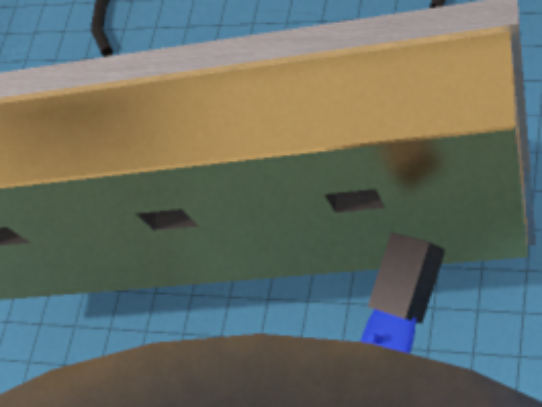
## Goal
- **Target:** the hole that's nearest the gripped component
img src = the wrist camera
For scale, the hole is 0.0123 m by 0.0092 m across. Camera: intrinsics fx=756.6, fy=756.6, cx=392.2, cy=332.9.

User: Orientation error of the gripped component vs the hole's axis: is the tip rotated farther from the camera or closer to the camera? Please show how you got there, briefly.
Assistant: If it were straight, the gripped component would be seen about 64° from end-on
It's seen about 85° from end-on
Its rear end leans 85 - 64 = 21° farther from the camera, so its tip points closer to the camera
Answer: closer
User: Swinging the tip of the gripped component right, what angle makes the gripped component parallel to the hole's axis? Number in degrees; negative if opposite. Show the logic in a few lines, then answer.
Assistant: Tip at [418, 240]
20 mm back along its center line: [393, 320]
If it were straight, that would be at [419, 319]
The difference has a component of 25.2 px left
At about 4.27 px/mm, that's 25.2 / 4.27 = 5.9 mm
Its rear end leans asin(5.9 / 20) = 17° that way, so its tip points right
Answer: -17
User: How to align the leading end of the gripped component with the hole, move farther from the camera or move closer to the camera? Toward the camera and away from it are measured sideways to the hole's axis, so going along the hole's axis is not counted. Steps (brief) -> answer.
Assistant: Tip at [418, 240], hole at [355, 201]
Gap along the axis ≈ 9.5 mm
Pushed straight in, it lands at [418, 204]
Its miss has a component of 3.1 px farther from the camera
Scale that way ≈ 2.02 px/mm
Offset = 3.1 / 2.02 = 1.5 mm
Answer: closer
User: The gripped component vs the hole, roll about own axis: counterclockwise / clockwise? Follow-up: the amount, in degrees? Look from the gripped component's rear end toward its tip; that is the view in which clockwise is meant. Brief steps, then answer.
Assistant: Across its tip, its midline runs from [400, 236] to [437, 245]
Matched to the hole, that would run from [398, 234] to [439, 246]
So it's rolled about 18° counterclockwise
Answer: 18° counterclockwise
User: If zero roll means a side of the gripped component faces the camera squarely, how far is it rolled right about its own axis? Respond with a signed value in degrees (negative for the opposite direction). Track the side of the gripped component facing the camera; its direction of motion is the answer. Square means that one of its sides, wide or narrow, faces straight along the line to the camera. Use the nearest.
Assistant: -33
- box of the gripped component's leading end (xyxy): [392, 232, 444, 249]
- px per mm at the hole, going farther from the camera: 2.0
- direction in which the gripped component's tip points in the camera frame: [0.30, -0.95, -0.04]
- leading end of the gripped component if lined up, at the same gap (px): [354, 237]
